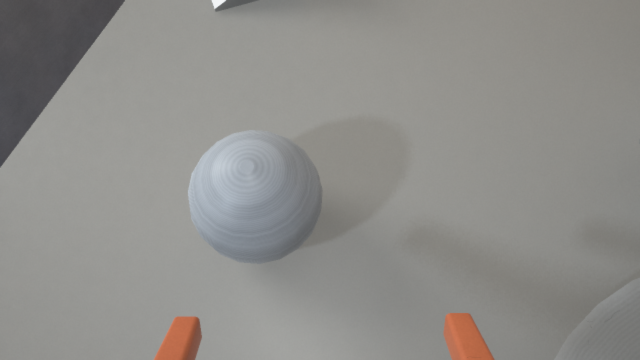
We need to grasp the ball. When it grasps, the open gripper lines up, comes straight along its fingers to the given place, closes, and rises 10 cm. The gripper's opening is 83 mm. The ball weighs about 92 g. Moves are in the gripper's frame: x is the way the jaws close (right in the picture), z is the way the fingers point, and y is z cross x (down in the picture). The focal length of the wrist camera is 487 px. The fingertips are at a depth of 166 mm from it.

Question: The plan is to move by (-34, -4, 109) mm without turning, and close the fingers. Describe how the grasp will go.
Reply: It's held firmly, and lifts cleanly.
